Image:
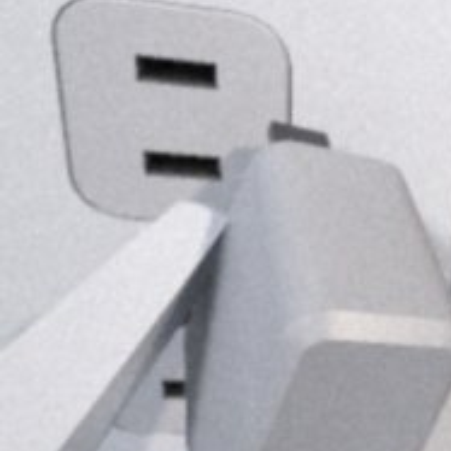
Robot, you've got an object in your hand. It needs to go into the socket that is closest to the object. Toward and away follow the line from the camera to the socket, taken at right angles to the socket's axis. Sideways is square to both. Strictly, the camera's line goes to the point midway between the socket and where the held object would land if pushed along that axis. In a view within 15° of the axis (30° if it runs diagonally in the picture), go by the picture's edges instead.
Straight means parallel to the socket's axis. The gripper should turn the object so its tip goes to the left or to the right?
So the tip goes to the right.
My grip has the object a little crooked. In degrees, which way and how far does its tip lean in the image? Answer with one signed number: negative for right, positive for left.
16°
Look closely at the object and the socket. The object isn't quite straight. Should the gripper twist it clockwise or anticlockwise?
anticlockwise
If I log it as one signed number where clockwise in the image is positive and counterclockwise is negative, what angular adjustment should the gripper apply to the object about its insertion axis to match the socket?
-17°
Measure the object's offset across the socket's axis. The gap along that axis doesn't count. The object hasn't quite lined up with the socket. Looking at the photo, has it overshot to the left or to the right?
It has overshot to the right.
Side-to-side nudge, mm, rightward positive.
-12.3 mm
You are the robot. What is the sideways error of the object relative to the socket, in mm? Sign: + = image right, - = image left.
+12.3 mm
